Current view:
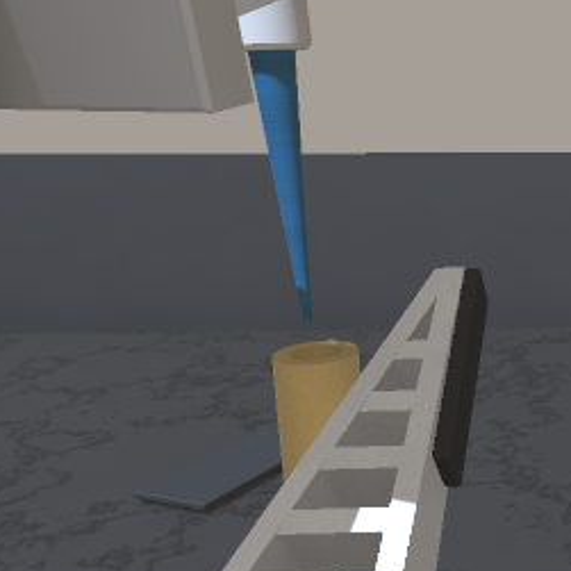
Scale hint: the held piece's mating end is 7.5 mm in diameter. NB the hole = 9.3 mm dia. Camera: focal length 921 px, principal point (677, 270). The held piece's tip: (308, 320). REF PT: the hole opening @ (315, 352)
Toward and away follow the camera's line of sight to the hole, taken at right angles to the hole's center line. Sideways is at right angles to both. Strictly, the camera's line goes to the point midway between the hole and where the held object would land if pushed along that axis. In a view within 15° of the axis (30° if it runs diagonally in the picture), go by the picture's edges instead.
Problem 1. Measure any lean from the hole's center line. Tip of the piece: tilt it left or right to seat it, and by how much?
Left by 2°

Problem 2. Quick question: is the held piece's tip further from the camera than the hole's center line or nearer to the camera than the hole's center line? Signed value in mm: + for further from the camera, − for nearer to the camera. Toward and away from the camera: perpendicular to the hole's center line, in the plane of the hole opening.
-1.0

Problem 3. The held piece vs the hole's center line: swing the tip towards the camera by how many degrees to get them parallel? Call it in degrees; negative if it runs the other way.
-1

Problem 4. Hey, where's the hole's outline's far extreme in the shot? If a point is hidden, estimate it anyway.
(315, 345)

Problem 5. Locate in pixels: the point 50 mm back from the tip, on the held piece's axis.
(269, 37)

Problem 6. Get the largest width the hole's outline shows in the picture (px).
54 px

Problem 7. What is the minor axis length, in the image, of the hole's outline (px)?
14 px

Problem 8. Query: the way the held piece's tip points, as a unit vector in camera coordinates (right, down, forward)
[0.05, 0.98, 0.21]

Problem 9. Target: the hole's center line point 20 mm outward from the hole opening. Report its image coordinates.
(306, 246)

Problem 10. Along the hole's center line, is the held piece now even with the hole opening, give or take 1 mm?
No

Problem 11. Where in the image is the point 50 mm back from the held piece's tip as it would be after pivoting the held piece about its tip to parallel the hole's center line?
(282, 36)

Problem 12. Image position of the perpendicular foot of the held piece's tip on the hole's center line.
(312, 318)

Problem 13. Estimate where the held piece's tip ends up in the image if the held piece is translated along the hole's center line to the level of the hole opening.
(311, 354)

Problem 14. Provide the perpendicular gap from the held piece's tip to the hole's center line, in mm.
1.3 mm
